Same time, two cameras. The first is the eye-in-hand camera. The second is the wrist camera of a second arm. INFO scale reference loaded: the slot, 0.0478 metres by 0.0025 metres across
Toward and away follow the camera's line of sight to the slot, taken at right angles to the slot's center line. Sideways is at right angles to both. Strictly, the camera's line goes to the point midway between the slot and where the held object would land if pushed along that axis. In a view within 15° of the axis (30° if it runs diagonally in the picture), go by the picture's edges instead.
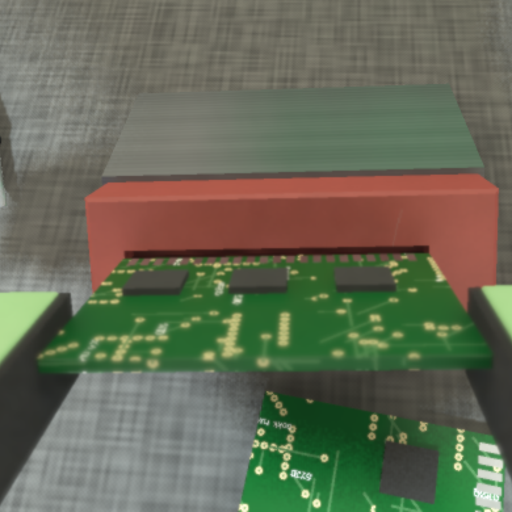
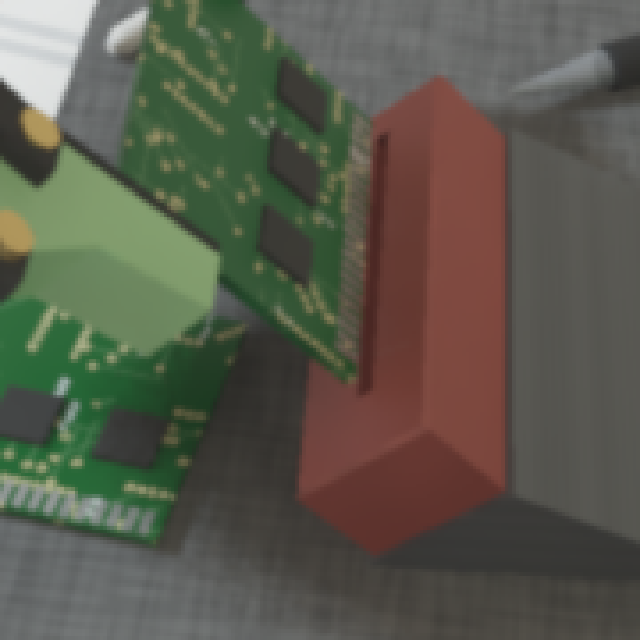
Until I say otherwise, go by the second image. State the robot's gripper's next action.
It's lined up and straight, so push it straight in.
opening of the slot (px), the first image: (274, 255)
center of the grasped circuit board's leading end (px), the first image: (274, 260)
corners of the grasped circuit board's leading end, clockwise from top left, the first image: (126, 258), (426, 252), (426, 263), (126, 268)
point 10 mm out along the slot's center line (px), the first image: (271, 274)
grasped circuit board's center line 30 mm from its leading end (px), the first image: (264, 334)
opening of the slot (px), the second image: (374, 255)
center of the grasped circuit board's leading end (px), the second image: (361, 246)
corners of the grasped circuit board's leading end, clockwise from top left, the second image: (364, 131), (373, 125), (357, 377), (347, 383)
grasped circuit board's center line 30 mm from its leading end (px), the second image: (192, 100)
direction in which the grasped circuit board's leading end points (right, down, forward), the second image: [0.64, 0.52, 0.56]
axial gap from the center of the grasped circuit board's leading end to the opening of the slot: 0.0022 m
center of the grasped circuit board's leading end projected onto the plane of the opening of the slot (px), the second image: (373, 256)
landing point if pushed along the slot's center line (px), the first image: (275, 256)
